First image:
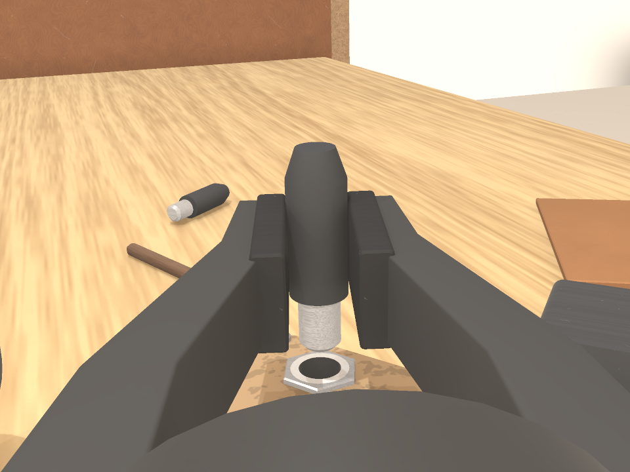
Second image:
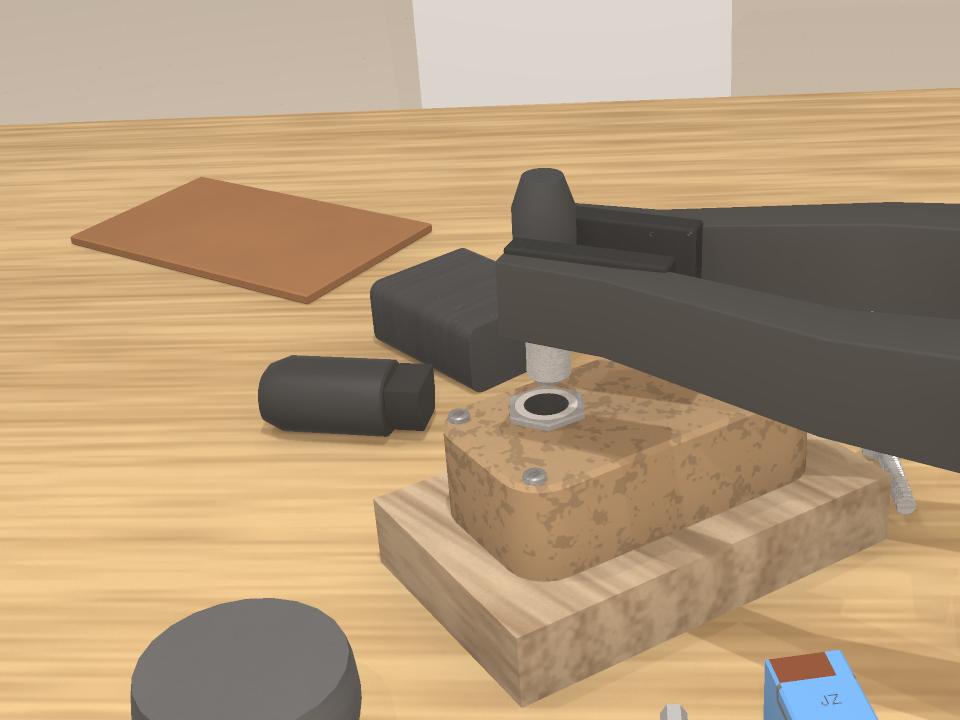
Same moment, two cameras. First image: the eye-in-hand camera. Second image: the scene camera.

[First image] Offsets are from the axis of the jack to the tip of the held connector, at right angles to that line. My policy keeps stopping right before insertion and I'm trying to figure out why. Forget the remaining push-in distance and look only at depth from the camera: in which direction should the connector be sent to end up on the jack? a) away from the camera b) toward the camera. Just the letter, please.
a
